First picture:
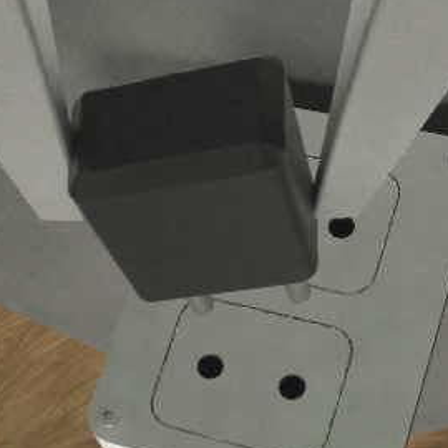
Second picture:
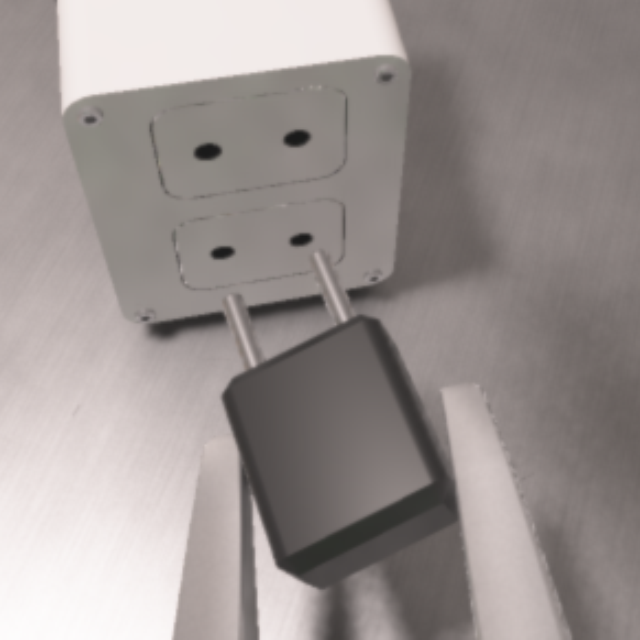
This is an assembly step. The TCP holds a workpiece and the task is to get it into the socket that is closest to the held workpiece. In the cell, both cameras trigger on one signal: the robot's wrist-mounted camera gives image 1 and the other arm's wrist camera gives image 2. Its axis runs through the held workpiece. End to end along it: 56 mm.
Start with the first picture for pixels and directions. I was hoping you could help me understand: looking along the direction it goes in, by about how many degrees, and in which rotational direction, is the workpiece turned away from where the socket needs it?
17° counterclockwise
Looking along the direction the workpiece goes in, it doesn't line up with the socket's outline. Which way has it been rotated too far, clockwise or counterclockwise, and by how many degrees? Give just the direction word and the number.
counterclockwise 17
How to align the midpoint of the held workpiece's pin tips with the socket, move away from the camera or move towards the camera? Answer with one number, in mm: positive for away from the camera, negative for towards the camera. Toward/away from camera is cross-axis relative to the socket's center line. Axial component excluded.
-4
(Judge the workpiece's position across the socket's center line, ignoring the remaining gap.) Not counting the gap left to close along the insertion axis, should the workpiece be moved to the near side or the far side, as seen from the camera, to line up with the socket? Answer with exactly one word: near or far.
near
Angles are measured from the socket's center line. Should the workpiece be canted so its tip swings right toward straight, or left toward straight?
Left
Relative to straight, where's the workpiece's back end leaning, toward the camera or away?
It's leaning away from the camera.
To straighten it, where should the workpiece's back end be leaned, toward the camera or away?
It should be leaned toward the camera.
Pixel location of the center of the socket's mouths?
[250, 376]
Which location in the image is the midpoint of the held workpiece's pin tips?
[251, 300]
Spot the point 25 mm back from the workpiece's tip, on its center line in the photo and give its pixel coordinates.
[220, 232]
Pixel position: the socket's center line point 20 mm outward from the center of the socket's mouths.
[246, 340]
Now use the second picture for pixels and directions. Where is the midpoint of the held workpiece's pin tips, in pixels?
[274, 276]
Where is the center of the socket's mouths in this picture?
[252, 145]
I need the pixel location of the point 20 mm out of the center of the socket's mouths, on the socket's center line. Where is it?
[266, 224]
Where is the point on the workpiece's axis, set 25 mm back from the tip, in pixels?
[317, 387]
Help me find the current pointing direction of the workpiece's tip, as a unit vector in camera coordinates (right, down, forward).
[-0.37, -0.72, 0.58]
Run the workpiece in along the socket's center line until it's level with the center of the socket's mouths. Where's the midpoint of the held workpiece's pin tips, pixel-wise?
[253, 157]
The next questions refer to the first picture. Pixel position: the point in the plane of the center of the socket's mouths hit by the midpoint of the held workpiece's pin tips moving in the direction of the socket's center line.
[257, 359]
